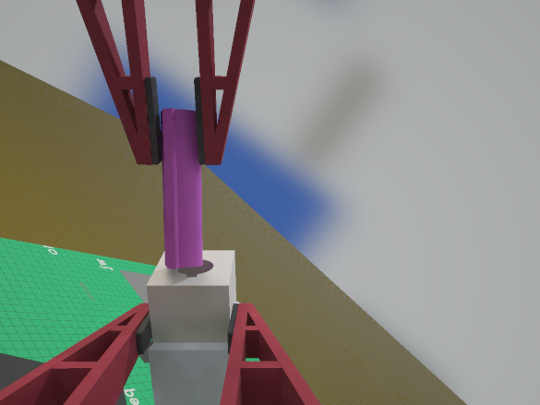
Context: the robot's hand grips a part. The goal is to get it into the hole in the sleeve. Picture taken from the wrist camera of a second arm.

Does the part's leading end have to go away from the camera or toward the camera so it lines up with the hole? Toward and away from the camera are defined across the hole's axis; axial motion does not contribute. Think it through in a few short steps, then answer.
Tip at (184, 264), hole at (194, 266)
Gap along the axis ≈ 1.6 mm
Pushed straight in, it lands at (184, 269)
Its miss has a component of 2.1 px toward the camera
Scale that way ≈ 1.24 px/mm
Offset = 2.1 / 1.24 = 1.7 mm
So: Away
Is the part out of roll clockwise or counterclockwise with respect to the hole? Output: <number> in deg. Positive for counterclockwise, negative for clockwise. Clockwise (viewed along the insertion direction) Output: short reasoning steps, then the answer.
Across its tip, its midline runs from (167, 263) to (200, 265)
Matched to the hole, that would run from (165, 264) to (202, 264)
So it's rolled about 19° clockwise
So: -19
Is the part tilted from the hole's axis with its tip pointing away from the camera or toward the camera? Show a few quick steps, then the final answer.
If it were straight, the part would be seen about 67° from end-on
It's seen about 81° from end-on
Its tail end leans 81 - 67 = 14° away from the camera, so its tip points toward the camera
So: Toward
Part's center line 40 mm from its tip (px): (181, 134)
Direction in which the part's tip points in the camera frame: [-0.01, 0.98, 0.18]
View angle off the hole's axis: 67 degrees
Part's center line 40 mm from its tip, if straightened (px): (173, 135)
